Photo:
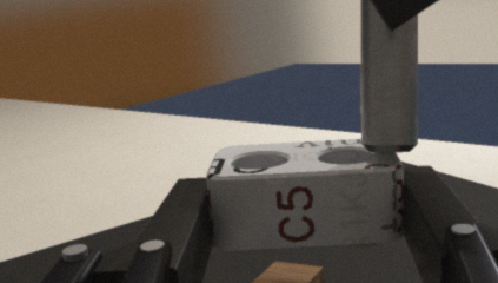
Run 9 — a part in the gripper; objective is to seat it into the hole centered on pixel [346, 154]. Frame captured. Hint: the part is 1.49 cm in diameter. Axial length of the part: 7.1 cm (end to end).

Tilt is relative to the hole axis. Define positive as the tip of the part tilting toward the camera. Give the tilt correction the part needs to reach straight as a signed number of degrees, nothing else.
-12.5

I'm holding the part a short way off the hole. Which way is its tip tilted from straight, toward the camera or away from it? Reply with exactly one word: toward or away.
toward

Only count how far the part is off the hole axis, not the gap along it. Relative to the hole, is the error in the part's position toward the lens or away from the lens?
Toward the lens

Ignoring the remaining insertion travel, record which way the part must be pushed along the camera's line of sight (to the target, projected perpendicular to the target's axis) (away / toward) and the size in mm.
Away, 2 mm

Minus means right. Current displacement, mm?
-11 mm

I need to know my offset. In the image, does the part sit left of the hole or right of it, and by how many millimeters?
Right of it, 11 mm
